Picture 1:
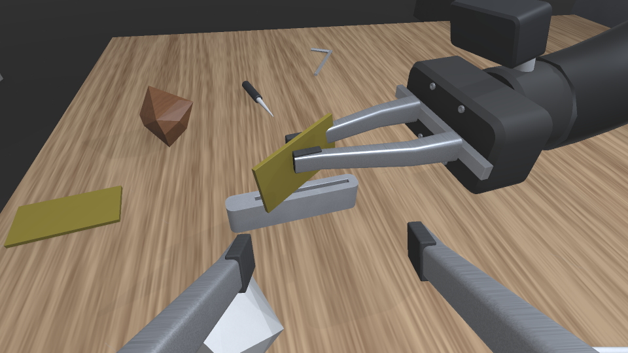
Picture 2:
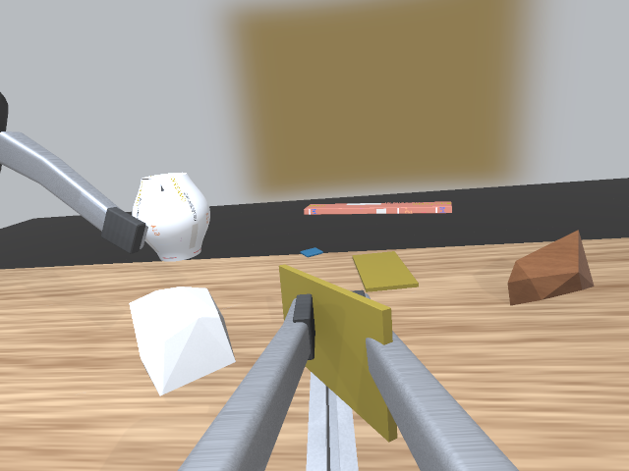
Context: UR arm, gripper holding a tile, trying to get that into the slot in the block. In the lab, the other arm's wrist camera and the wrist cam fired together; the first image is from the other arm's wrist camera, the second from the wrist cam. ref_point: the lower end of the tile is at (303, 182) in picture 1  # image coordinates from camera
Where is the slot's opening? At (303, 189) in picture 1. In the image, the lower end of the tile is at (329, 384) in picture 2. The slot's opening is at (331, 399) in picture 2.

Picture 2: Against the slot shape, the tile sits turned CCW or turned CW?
CCW

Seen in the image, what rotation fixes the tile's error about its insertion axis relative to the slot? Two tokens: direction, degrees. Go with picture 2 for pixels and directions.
clockwise 30

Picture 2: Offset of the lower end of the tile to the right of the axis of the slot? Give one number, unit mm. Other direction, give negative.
0.0

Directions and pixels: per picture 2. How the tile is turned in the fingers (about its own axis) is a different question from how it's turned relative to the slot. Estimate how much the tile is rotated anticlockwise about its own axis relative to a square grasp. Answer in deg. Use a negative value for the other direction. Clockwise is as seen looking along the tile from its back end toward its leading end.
30

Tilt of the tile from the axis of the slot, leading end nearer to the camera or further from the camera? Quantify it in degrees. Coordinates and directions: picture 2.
8° nearer

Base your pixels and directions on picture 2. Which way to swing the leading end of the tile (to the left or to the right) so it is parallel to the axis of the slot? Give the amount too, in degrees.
1° right
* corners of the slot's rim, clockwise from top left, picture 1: (254, 196), (347, 178), (349, 181), (255, 200)
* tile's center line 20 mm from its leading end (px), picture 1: (299, 161)
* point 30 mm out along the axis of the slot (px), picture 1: (303, 156)
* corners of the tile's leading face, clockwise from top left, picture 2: (286, 350), (292, 348), (397, 438), (389, 443)
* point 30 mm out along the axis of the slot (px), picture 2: (324, 327)
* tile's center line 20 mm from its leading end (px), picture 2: (325, 332)
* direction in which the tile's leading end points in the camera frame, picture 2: [0.08, 0.99, 0.15]
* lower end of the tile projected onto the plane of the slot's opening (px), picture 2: (331, 399)
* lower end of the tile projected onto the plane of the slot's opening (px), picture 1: (303, 189)

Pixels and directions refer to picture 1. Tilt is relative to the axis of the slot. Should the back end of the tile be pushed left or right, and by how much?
Right, 8°
